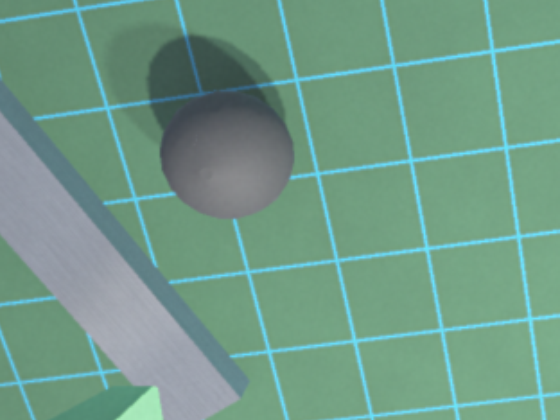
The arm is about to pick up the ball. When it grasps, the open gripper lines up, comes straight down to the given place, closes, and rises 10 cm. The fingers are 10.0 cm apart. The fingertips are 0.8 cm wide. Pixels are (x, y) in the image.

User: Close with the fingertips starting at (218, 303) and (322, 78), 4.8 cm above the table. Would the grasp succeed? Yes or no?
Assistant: No
